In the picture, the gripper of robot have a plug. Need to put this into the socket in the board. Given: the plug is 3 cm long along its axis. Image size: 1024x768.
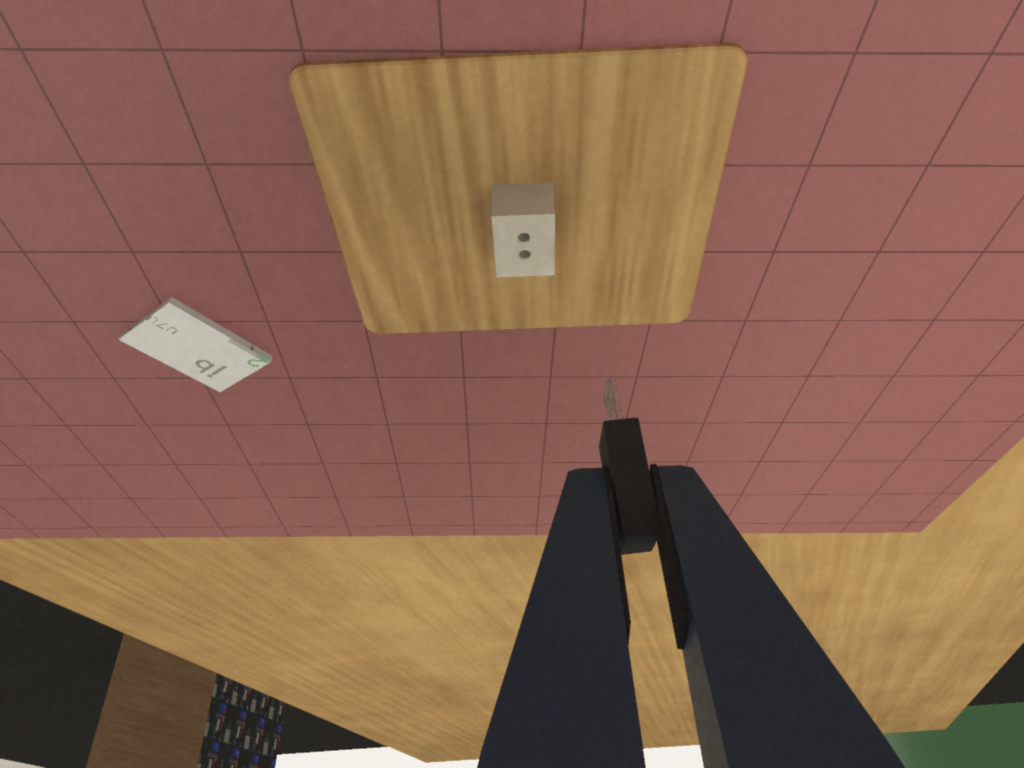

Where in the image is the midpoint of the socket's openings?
x=524, y=247
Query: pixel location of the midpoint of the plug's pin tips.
x=609, y=386
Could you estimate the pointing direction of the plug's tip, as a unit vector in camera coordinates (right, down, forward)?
[-0.11, -0.88, 0.46]
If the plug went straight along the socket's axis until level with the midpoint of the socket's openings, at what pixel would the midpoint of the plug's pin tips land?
x=592, y=233
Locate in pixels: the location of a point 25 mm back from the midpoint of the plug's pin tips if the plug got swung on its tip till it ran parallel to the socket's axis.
x=622, y=511
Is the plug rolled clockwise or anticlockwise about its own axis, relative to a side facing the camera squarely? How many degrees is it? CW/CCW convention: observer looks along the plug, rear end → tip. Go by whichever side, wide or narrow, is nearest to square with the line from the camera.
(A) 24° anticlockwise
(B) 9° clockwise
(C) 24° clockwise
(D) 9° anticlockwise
B
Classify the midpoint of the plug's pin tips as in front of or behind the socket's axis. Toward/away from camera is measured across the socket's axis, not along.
In front
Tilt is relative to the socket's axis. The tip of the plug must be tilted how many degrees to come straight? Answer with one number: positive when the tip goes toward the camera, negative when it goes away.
-8°
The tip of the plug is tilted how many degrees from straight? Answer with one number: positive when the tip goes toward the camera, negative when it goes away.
+8°
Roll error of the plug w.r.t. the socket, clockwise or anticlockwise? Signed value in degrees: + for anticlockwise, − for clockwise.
0
